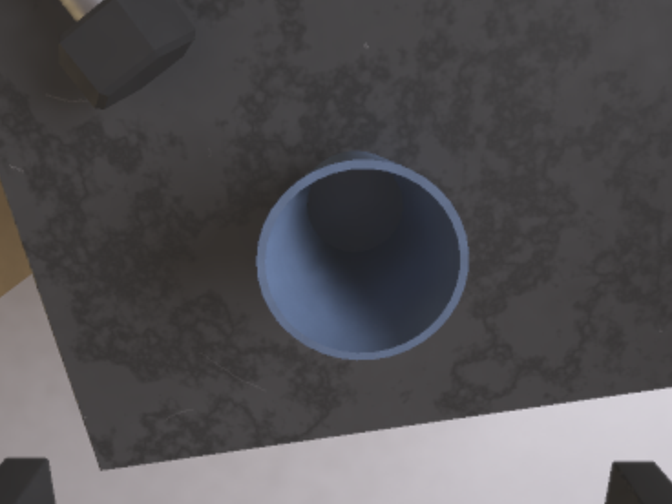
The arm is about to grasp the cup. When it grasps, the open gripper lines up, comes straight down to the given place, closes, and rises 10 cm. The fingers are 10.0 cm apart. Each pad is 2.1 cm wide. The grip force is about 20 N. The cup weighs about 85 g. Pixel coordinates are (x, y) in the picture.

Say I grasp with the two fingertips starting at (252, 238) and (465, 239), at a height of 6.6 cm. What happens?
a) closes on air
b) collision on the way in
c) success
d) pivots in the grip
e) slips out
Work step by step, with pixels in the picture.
Way in: clear.
The fingers overlap it by 3.9 cm from their tips.
Width at the pads: 8.6 cm
Once gripped, the pads press on it head-on.
Weight: about 85 g
Center of mass: (357, 228), 0.1 cm horizontally from the middle of where it's gripped
The pads can hold that.
Answer: c
